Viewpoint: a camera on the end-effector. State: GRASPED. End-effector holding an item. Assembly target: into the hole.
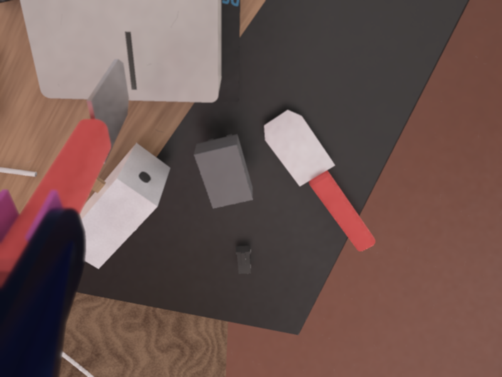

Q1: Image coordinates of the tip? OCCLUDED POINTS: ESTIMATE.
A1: [125, 80]
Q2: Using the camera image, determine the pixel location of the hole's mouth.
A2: [131, 61]
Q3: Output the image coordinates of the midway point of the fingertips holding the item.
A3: [43, 221]
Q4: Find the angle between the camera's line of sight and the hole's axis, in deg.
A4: 20°
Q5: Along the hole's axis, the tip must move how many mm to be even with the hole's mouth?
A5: 13 mm
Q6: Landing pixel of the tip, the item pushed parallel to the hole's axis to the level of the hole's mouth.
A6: [132, 73]
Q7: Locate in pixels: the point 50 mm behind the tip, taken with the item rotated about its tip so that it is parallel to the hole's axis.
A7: [90, 119]
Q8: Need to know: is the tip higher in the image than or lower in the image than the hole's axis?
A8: Lower
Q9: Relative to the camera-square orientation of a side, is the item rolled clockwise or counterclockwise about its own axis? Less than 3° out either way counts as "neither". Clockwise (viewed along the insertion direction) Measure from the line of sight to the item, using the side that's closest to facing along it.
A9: Counterclockwise
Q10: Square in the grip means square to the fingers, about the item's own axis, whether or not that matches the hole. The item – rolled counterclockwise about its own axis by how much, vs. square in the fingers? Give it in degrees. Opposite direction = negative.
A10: 0
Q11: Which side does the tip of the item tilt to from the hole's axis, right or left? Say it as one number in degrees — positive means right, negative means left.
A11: 0
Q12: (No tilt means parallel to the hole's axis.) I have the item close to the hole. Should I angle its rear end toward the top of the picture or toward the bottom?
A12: Top
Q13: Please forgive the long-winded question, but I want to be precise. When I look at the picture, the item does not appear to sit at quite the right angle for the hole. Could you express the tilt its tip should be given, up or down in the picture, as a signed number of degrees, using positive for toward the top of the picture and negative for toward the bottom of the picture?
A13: -7°
